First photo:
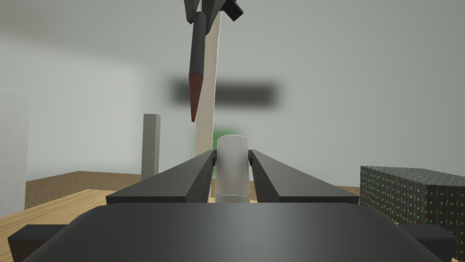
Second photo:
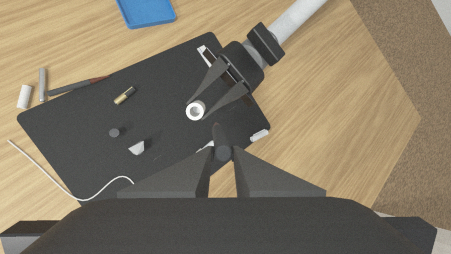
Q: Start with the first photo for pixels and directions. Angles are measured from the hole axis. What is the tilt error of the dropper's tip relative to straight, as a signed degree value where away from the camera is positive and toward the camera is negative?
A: +2°

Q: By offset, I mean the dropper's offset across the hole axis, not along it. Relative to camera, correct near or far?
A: Far

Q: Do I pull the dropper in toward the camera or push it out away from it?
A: Push it out away from the camera, 8.3 mm.

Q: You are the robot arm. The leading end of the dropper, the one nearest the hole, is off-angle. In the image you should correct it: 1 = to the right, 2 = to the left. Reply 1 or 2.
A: 2

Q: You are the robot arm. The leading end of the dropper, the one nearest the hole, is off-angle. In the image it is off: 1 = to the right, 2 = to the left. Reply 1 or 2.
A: 1

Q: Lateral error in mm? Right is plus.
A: -29.7 mm

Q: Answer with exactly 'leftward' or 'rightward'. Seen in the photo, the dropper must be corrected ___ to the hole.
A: rightward
